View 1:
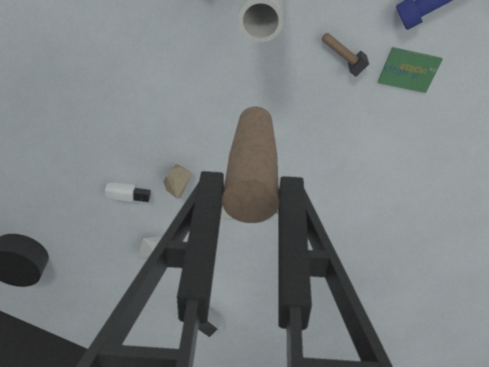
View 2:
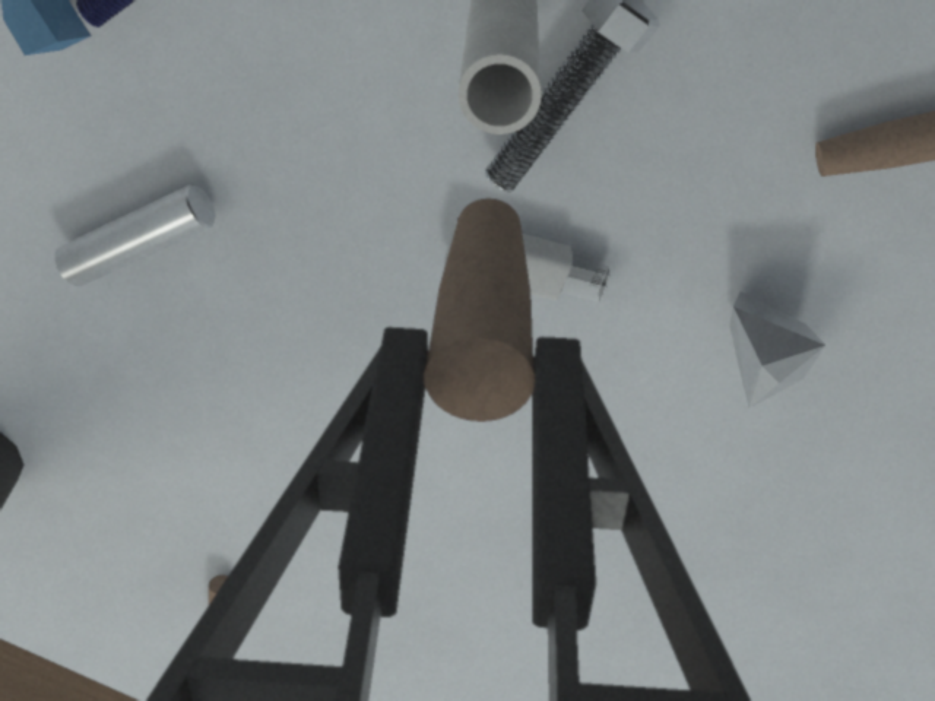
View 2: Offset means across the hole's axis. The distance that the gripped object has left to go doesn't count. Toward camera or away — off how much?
5 mm toward the camera.

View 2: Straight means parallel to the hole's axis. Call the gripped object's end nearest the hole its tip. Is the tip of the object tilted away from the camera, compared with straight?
No

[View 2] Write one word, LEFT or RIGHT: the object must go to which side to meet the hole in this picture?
RIGHT

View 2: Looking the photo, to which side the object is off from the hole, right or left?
Left

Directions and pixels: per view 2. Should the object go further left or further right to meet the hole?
right
